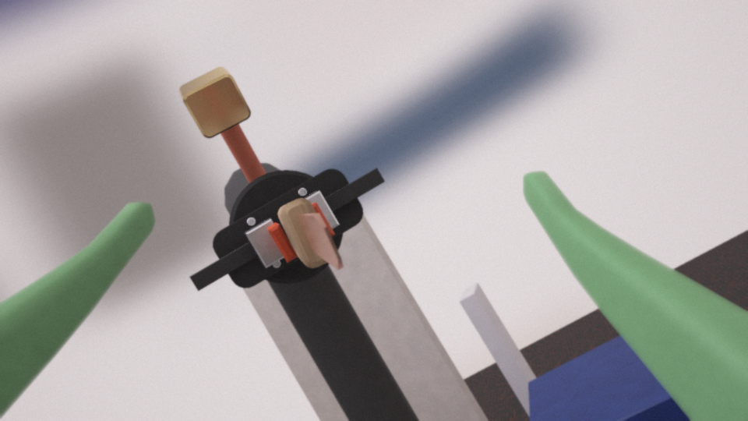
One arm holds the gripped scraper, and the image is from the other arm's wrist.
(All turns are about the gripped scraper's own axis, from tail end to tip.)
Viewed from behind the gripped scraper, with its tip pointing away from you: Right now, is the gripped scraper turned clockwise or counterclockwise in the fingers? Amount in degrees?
counterclockwise, 6 degrees
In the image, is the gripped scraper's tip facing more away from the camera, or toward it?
toward
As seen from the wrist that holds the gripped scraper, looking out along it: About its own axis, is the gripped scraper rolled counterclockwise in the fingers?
yes
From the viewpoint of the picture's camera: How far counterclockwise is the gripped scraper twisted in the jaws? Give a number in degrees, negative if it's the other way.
-6
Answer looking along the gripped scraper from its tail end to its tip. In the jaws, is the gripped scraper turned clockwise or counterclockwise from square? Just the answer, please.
counterclockwise
